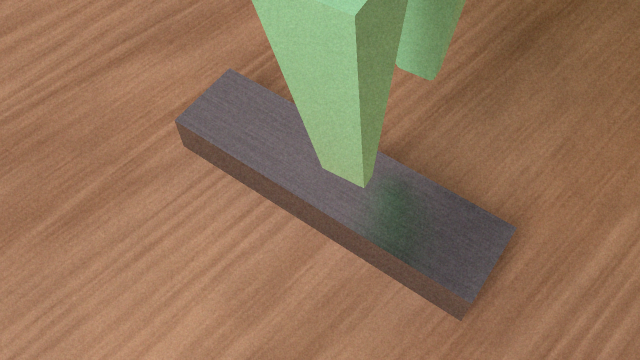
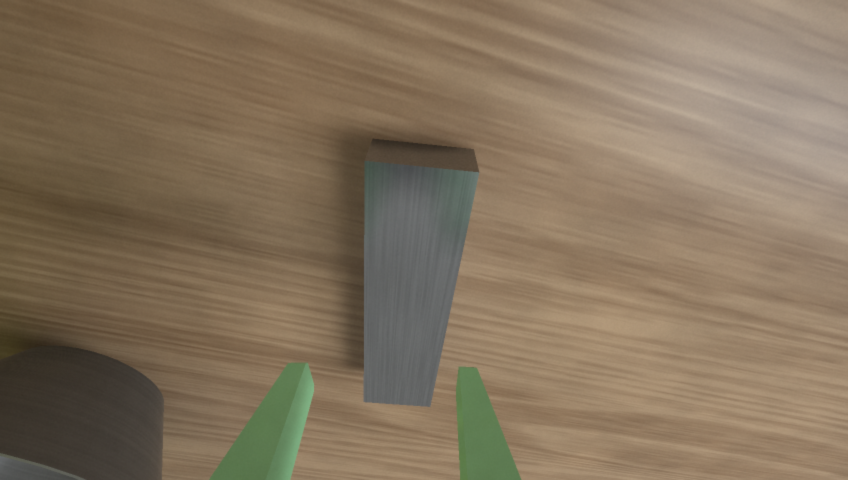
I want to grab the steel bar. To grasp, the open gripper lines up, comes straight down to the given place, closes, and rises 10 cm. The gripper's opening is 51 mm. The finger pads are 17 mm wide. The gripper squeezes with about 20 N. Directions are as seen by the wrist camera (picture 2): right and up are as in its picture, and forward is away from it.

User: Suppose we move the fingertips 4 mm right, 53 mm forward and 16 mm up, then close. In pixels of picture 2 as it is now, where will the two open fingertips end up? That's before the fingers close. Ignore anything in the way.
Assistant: (353, 302) and (456, 305)

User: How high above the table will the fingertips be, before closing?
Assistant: 12 mm

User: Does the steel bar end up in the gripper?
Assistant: Yes.

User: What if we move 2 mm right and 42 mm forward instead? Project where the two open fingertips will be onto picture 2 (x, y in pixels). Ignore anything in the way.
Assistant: (343, 340) and (453, 343)

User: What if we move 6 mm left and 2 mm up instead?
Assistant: (294, 368) and (440, 372)

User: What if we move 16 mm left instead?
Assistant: (264, 374) and (410, 377)

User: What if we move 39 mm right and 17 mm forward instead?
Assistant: (422, 358) and (551, 361)
